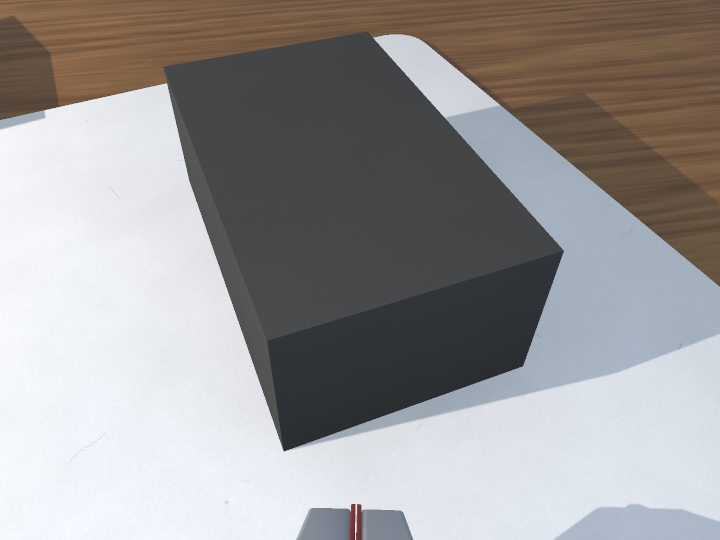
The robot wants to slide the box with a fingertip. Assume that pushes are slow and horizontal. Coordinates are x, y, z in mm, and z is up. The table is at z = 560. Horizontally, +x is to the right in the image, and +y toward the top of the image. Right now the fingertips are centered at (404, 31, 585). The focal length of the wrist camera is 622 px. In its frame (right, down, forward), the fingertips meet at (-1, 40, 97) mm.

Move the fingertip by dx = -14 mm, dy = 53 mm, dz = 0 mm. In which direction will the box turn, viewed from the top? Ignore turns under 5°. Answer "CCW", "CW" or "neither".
CW

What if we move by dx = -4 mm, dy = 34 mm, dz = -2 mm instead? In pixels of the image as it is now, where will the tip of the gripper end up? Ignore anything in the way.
(336, 358)
